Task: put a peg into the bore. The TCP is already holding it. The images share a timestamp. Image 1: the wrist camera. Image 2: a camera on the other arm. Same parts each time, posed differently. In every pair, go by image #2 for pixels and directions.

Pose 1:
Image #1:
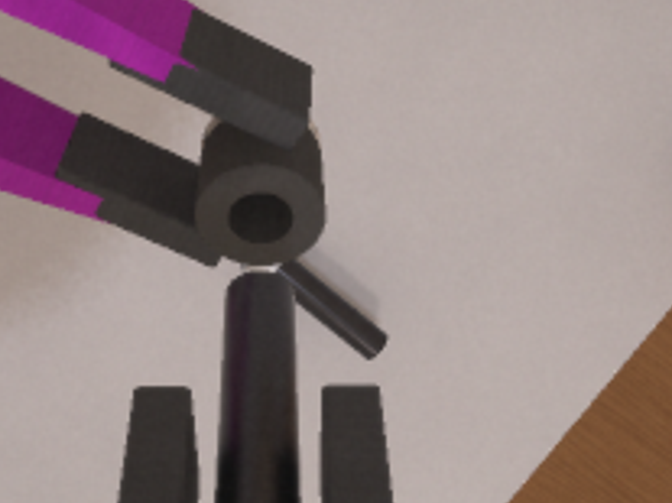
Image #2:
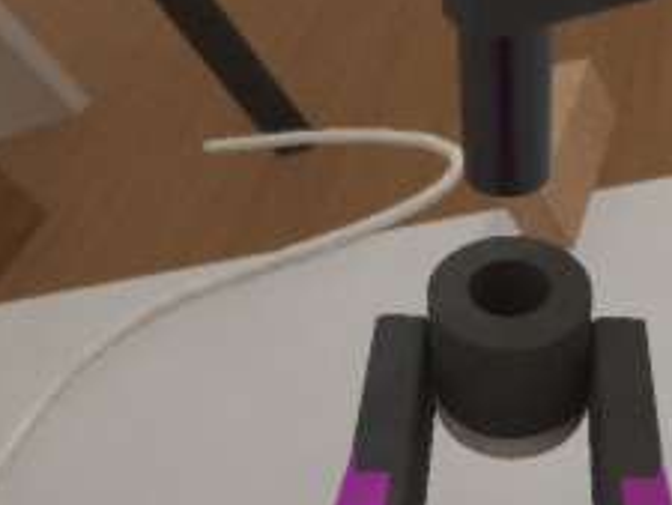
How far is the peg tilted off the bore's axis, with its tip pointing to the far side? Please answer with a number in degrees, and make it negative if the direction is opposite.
0.0
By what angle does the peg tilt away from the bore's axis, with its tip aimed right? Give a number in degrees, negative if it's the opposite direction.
0.0
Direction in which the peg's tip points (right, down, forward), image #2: [0.02, 0.84, 0.55]

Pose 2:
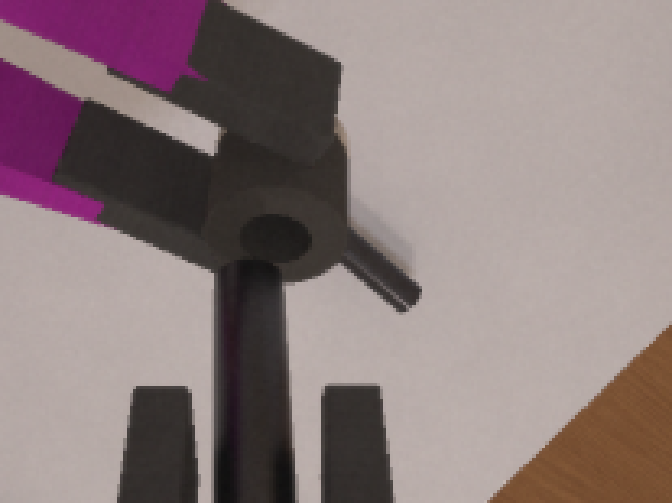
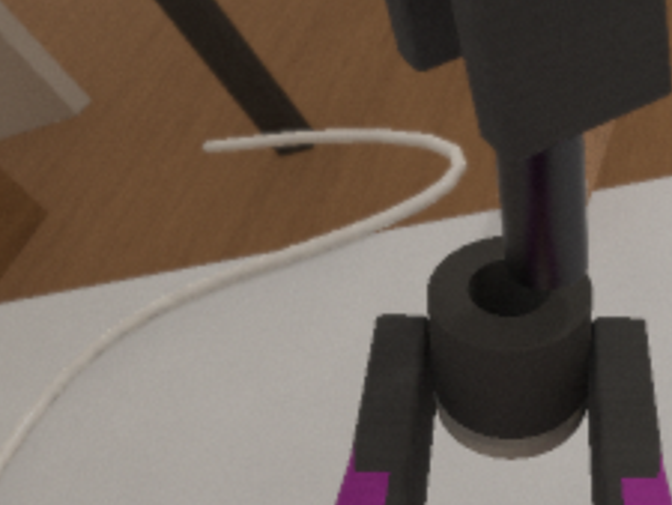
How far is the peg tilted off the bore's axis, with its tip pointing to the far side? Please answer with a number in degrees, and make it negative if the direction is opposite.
-4.6
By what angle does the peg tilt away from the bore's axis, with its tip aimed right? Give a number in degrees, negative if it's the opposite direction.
3.4
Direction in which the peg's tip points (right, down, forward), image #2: [0.08, 0.88, 0.47]

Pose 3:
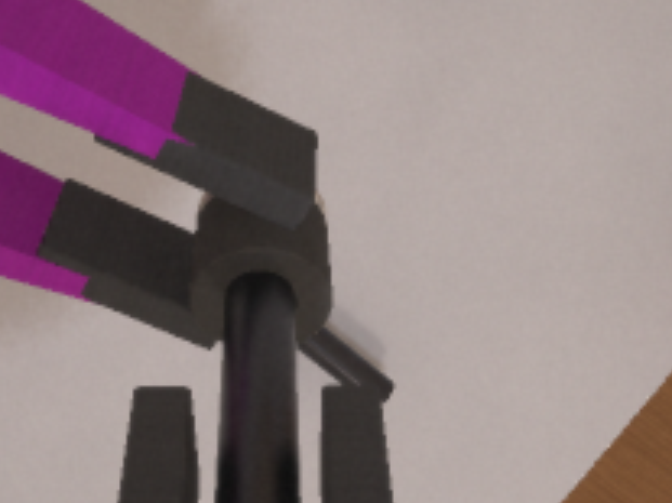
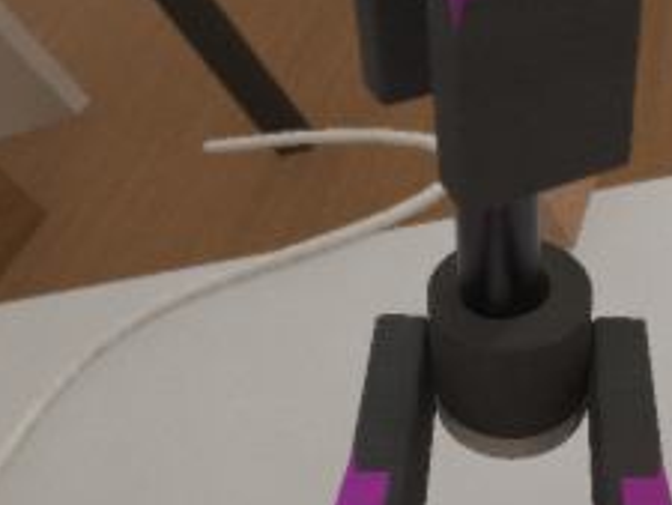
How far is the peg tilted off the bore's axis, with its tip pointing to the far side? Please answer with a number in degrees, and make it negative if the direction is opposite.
0.0
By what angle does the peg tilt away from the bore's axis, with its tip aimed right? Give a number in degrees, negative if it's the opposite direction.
0.0
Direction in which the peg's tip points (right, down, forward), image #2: [0.02, 0.84, 0.55]
